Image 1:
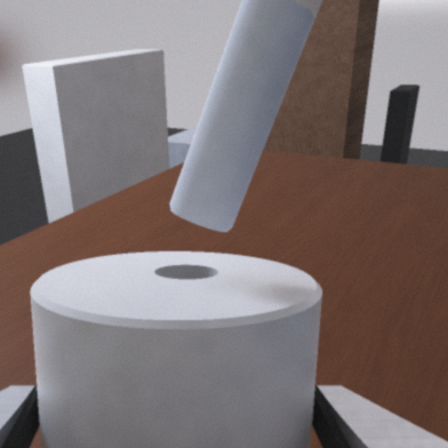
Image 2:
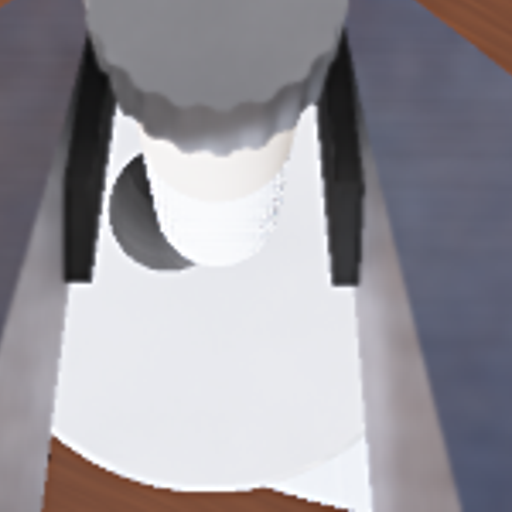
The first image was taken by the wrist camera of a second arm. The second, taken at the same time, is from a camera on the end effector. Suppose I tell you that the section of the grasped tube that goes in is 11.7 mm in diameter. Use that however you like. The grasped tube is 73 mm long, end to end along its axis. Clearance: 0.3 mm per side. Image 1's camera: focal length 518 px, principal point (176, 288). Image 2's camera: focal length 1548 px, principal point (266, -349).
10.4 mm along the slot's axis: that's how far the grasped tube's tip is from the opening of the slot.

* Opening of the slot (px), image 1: (186, 271)
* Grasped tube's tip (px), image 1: (199, 220)
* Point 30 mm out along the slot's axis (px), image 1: (187, 105)
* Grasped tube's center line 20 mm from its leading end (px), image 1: (241, 107)
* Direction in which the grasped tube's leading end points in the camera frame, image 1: [-0.34, 0.90, 0.27]
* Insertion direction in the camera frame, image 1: [0.00, 0.97, 0.26]
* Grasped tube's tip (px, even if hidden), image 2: (218, 201)
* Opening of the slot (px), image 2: (168, 208)
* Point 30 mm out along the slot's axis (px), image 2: (156, 280)
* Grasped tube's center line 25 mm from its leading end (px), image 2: (217, 149)
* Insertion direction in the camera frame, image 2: [-0.03, 0.16, 0.99]
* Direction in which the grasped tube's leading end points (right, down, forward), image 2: [-0.03, 0.48, 0.88]
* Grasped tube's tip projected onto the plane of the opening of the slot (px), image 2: (218, 181)
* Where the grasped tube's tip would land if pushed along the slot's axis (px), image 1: (198, 278)
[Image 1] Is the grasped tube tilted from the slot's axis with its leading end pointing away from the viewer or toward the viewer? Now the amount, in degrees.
1.2° away
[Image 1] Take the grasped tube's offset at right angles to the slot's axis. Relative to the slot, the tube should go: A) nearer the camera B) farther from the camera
B
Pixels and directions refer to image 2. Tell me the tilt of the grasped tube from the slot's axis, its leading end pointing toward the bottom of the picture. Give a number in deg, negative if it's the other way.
19.8
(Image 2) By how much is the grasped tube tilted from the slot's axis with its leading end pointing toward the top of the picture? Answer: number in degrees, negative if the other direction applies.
-19.8
